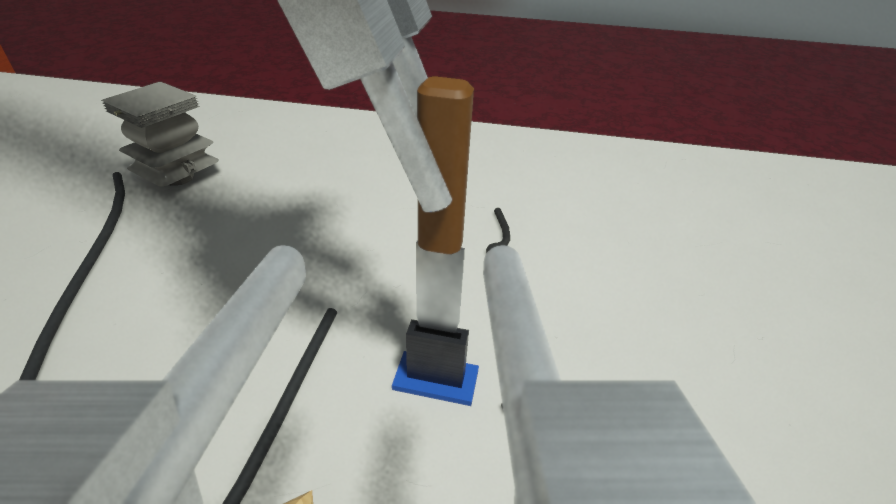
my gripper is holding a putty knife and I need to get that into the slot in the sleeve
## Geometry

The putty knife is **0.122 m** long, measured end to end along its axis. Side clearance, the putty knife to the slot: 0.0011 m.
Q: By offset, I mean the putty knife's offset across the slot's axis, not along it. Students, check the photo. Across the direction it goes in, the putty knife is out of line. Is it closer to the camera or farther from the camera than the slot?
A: Farther
